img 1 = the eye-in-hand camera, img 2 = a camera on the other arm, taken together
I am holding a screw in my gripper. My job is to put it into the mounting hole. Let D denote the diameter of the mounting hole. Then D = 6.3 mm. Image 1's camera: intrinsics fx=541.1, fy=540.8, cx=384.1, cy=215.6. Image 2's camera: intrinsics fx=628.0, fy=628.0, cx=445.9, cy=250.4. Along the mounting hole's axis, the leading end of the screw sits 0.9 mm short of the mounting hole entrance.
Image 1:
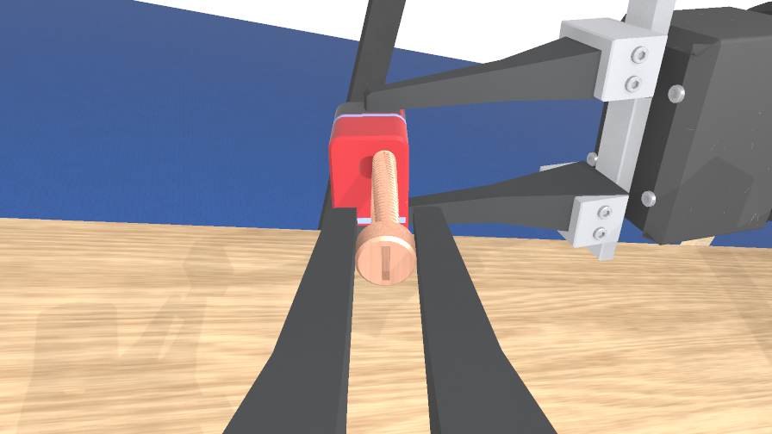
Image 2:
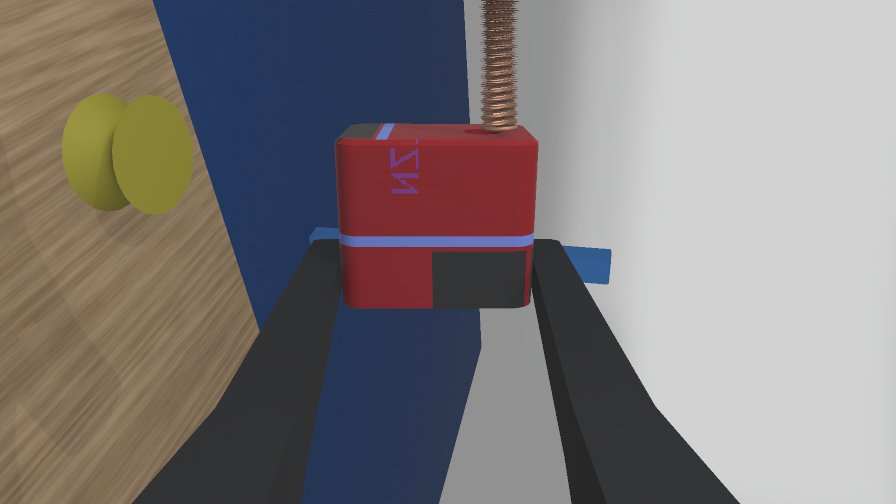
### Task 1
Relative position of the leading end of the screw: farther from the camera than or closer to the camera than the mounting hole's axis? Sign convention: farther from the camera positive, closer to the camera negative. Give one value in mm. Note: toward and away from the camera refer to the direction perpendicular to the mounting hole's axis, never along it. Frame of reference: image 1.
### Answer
-2.4
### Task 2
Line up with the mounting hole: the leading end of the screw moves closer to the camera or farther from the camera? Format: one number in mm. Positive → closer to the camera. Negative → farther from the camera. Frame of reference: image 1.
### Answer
-2.4
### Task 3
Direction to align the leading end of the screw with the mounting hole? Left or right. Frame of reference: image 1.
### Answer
Left
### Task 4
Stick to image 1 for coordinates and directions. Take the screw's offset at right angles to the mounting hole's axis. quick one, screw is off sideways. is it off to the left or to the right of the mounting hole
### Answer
to the right
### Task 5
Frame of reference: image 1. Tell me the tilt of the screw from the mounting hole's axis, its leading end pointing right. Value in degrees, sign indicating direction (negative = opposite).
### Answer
0
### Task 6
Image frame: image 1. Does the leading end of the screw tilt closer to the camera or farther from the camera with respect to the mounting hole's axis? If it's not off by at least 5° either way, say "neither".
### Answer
neither
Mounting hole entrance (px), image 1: (370, 167)
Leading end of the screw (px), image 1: (384, 160)
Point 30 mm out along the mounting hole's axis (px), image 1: (368, 230)
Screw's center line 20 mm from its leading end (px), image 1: (384, 201)
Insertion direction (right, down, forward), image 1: [-0.01, -0.50, 0.86]
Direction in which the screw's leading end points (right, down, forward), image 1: [-0.01, -0.53, 0.85]
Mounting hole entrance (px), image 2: (482, 131)
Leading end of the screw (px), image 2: (499, 129)
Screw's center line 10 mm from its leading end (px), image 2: (499, 62)
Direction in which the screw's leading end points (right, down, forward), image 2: [0.03, 0.95, 0.32]
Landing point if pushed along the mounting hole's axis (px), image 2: (498, 134)
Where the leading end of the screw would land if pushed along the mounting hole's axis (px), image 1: (384, 158)
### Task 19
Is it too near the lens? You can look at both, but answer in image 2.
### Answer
Yes
